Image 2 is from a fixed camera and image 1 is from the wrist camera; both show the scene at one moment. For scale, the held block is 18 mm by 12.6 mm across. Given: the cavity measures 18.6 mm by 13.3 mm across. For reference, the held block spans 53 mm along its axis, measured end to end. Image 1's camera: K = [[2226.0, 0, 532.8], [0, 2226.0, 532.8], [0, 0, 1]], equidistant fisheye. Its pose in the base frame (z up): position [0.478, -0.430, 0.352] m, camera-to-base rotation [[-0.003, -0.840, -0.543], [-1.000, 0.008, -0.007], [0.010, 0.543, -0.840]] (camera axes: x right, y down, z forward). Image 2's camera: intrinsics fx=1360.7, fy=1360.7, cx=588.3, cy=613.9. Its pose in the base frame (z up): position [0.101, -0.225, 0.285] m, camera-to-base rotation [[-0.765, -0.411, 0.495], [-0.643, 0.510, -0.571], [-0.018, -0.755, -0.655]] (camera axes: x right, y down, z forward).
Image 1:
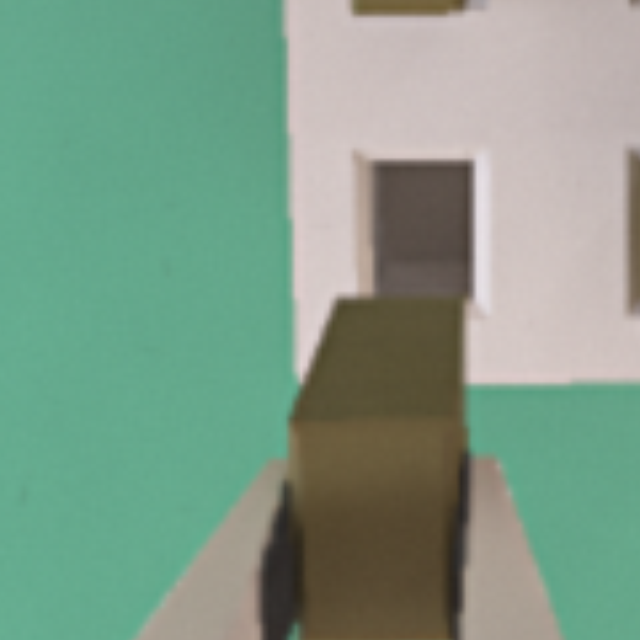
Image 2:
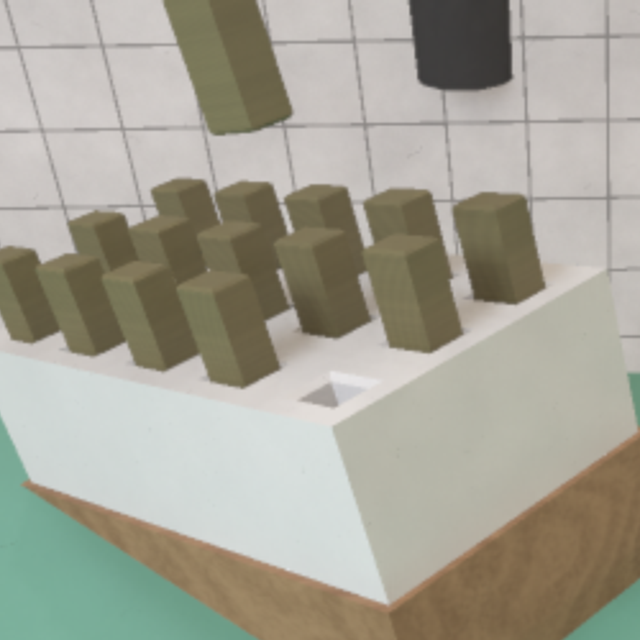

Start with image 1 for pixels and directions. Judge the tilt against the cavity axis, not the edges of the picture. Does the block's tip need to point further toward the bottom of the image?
No

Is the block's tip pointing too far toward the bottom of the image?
Yes

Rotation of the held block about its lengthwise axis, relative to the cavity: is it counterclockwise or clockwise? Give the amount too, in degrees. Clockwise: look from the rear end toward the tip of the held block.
Counterclockwise, 0.3 degrees
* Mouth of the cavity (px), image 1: (422, 234)
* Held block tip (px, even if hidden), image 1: (403, 383)
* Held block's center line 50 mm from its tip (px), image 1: (376, 526)
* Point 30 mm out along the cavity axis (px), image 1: (412, 288)
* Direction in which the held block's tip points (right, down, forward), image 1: [-0.01, -0.28, 0.96]
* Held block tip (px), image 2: (252, 127)
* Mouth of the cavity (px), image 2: (331, 389)
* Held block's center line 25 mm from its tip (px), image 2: (215, 17)
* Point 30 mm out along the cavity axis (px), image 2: (297, 281)
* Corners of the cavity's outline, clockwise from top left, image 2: (291, 395), (328, 374), (372, 382), (335, 404)
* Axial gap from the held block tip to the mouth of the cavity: 68.2 mm
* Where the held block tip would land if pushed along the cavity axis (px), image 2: (335, 388)
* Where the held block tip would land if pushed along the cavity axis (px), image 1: (428, 238)

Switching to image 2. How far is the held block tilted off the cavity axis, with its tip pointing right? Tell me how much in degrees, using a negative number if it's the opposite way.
1.5
